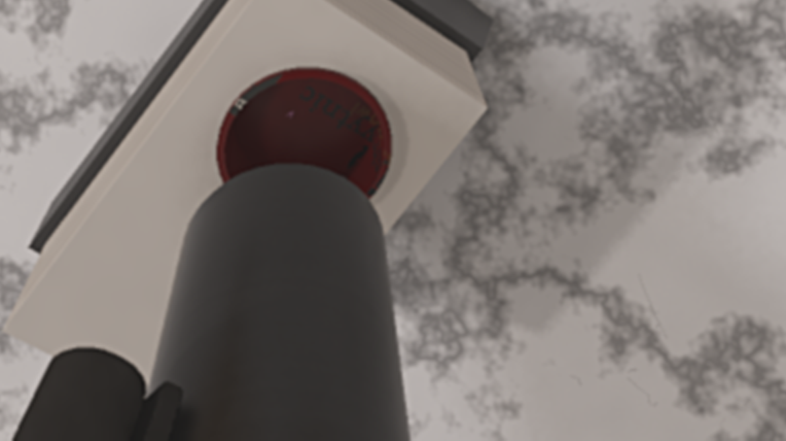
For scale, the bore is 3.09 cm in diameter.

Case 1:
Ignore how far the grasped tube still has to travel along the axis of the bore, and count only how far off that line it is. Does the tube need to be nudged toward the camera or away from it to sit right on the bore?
Away from it
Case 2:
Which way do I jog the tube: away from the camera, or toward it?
away
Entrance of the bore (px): (305, 151)
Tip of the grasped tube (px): (284, 254)
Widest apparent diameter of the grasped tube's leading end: 205 px
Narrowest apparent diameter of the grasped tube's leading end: 175 px
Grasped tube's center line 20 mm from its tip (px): (279, 354)
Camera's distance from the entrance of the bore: 17.4 cm
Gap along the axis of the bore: 35.9 mm
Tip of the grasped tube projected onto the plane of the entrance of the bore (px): (293, 133)
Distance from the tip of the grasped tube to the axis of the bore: 4.4 mm
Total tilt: 1 degree
